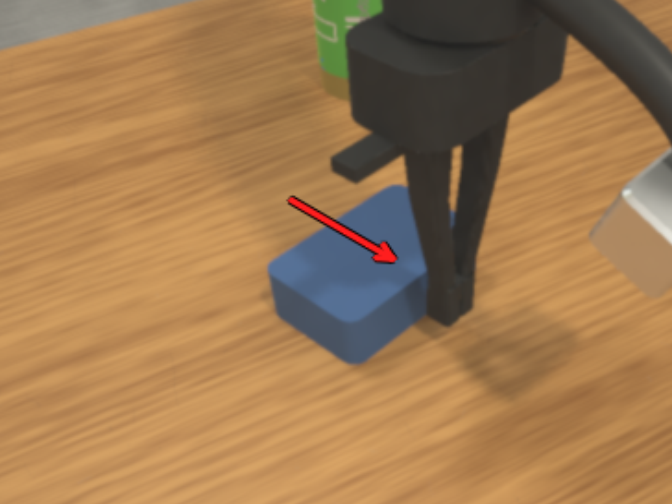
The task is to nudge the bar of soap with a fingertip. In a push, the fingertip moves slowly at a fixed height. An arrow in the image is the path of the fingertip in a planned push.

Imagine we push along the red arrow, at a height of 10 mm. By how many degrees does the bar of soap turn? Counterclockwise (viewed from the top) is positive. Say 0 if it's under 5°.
-14
